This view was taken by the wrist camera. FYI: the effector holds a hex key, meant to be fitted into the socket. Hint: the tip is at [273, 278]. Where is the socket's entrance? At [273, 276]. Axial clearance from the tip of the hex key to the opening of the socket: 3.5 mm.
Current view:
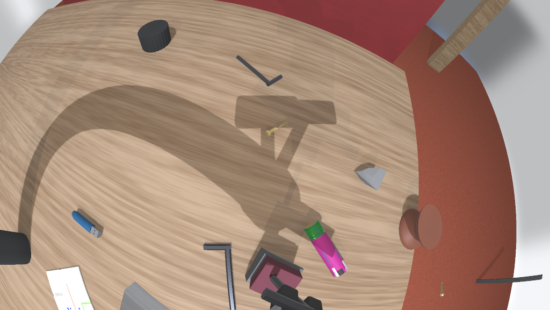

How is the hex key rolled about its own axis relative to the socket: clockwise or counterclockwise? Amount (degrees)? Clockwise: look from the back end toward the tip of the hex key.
Hard to tell from this view: somewhere between 13.0° clockwise and 24.0° counterclockwise. I'd look again from closer, or from another side.
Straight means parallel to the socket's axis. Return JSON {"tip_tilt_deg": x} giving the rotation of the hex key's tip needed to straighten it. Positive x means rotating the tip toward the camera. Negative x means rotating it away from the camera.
{"tip_tilt_deg": 11.2}
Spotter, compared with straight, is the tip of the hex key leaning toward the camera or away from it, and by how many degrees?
Away from the camera, 11.2°
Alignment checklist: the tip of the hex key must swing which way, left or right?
right
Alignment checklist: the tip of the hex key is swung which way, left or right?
left
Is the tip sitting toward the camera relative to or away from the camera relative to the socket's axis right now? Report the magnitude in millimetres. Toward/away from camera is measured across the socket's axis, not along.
0.0 mm
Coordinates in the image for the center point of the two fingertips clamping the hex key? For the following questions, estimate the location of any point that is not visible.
[296, 299]
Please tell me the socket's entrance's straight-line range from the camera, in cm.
17.1 cm
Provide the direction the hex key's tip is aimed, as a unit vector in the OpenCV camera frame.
[-0.24, 0.32, 0.92]
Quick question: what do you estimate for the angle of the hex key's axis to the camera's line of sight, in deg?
20.5
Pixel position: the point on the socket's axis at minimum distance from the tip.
[273, 278]
